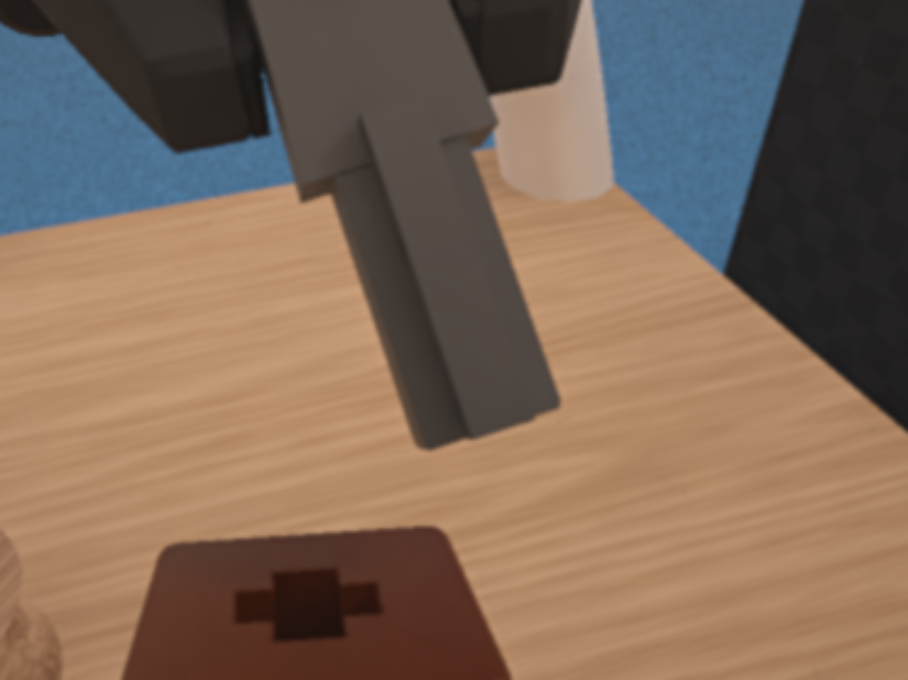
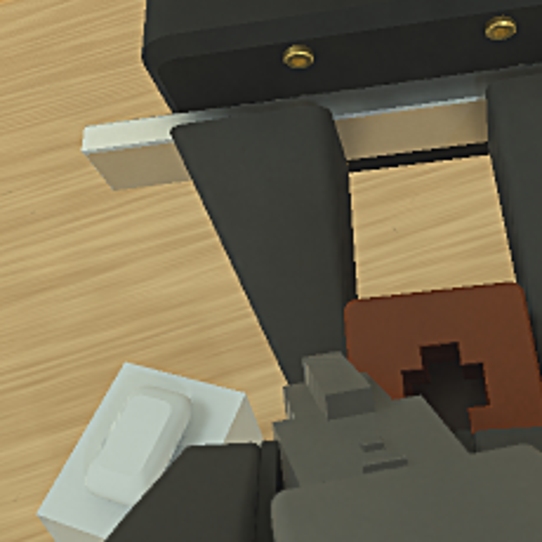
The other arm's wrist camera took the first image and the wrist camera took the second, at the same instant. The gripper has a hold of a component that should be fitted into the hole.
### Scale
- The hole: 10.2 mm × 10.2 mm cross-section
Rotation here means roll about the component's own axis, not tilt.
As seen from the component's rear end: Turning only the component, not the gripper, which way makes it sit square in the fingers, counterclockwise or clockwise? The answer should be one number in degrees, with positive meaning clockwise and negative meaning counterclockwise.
5

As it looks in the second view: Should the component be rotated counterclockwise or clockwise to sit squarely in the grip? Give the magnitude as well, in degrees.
Clockwise, 5°

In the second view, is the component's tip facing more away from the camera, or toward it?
Away
